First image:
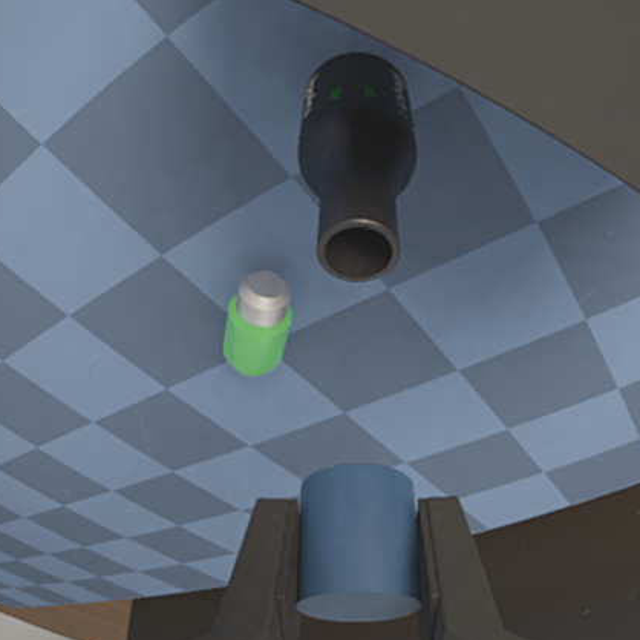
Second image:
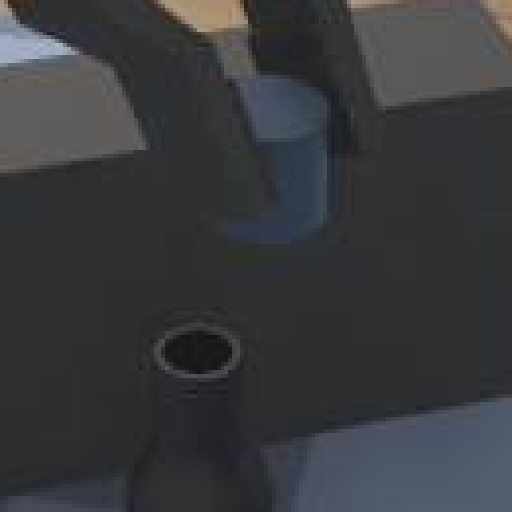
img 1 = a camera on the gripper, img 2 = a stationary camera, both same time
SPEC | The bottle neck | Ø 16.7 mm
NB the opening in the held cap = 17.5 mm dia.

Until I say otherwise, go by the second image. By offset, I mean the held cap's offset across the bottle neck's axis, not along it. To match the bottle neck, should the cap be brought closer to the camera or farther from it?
Farther
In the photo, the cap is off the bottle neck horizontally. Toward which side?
The right side
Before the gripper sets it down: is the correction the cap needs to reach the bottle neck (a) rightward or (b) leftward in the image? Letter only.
b
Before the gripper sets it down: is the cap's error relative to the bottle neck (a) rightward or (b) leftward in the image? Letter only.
a
